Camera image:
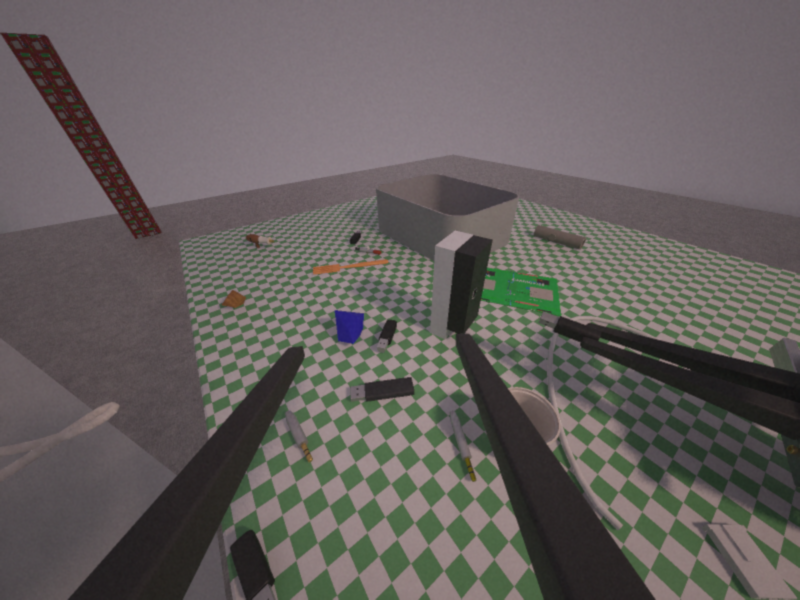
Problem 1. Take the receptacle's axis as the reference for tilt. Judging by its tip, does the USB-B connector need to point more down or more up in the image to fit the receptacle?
down

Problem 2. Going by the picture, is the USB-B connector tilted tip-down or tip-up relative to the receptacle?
tip-up
